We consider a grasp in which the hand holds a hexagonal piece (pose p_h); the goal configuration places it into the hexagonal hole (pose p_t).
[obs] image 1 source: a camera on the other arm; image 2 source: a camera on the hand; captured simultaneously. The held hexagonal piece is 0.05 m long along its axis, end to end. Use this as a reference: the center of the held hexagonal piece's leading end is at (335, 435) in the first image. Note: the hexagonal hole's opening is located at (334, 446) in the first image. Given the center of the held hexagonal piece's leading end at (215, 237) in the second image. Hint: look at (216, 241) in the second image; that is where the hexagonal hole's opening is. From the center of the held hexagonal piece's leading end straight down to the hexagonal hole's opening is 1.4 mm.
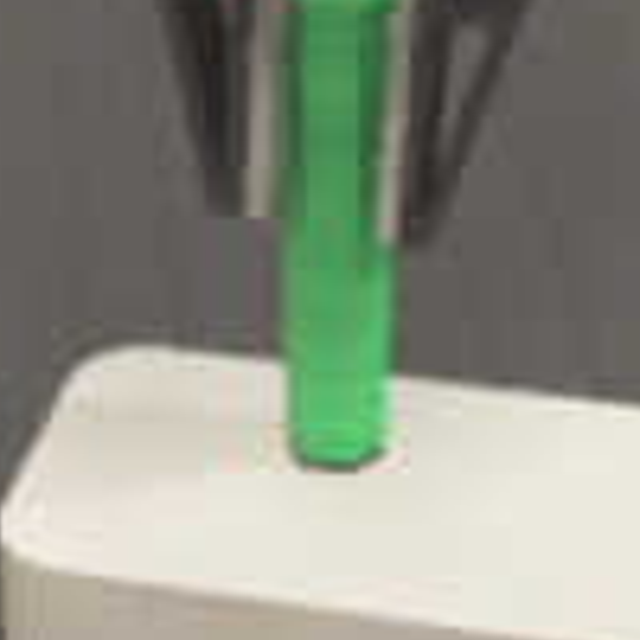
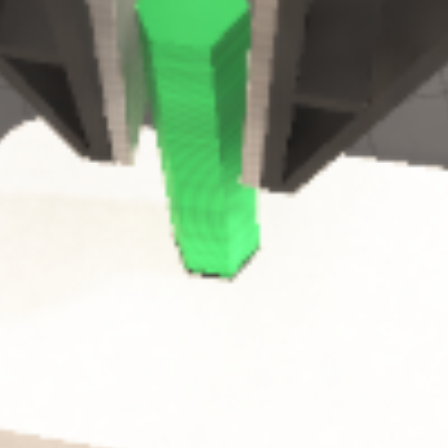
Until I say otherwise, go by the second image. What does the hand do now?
It's lined up and straight, so push it straight in.
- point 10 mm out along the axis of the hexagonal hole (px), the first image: (336, 363)
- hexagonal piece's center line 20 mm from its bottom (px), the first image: (338, 264)
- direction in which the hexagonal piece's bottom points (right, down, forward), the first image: [0.06, 0.80, 0.60]
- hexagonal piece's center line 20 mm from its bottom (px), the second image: (207, 160)
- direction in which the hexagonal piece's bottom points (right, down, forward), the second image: [0.10, 0.47, 0.88]
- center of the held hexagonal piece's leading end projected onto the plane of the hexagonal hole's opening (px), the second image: (216, 242)
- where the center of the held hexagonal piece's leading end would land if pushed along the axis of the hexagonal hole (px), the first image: (335, 447)
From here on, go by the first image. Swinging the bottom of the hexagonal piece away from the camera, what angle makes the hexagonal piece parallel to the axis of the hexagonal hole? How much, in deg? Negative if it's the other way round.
0
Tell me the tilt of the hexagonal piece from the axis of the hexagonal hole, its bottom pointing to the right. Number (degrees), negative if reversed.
0
